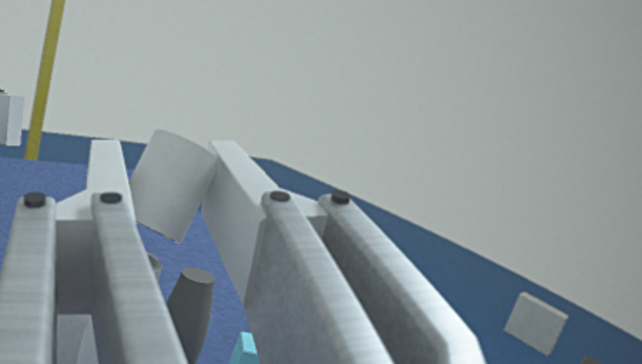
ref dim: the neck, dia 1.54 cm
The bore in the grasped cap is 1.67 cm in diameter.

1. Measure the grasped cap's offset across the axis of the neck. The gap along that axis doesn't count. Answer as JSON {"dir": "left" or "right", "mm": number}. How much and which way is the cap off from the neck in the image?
{"dir": "right", "mm": 1}

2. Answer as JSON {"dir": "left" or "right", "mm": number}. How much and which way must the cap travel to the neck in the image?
{"dir": "left", "mm": 1}

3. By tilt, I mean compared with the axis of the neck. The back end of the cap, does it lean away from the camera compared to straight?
Yes

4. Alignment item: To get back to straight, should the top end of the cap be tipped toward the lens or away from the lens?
The top end should be tipped 18.8° toward the lens.

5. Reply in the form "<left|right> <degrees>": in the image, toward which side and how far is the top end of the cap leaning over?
right 13.5

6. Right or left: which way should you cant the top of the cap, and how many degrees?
Left, 13.5 degrees
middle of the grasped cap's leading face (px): (147, 227)
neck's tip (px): (135, 258)
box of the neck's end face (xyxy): [109, 247, 162, 271]
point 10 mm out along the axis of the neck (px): (143, 225)
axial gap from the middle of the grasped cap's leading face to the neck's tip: 10 mm
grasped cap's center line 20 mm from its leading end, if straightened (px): (163, 156)
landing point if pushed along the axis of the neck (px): (139, 260)
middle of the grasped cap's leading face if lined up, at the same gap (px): (143, 226)
